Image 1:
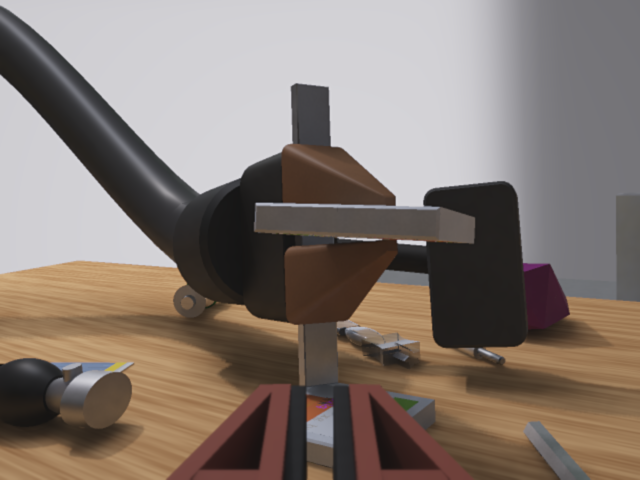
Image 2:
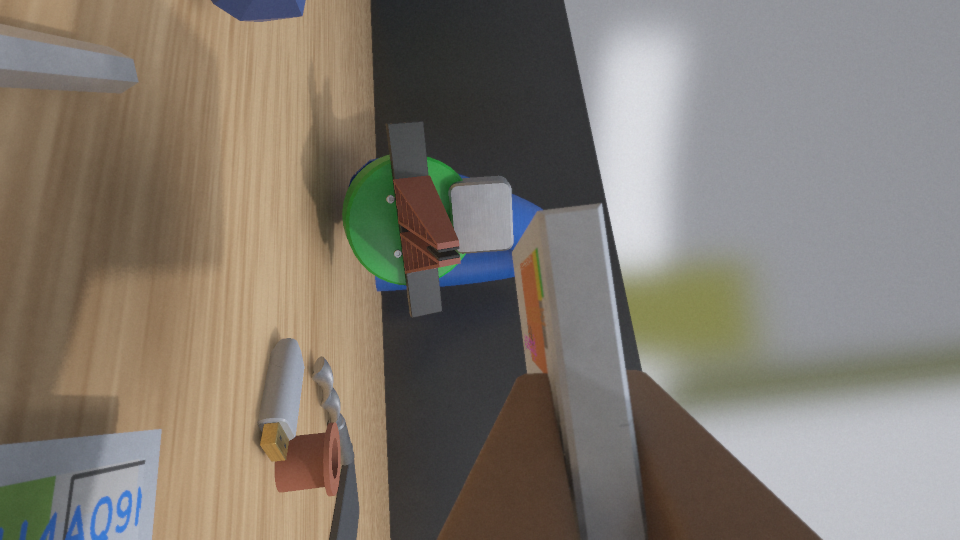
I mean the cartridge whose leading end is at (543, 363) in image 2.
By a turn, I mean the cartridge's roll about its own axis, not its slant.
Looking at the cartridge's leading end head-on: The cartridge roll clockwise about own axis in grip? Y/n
yes
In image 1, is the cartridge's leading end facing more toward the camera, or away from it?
toward
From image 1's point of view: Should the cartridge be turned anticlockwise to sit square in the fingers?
yes
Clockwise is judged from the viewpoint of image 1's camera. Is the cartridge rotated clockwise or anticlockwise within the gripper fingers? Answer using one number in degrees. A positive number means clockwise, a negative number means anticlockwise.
5.0
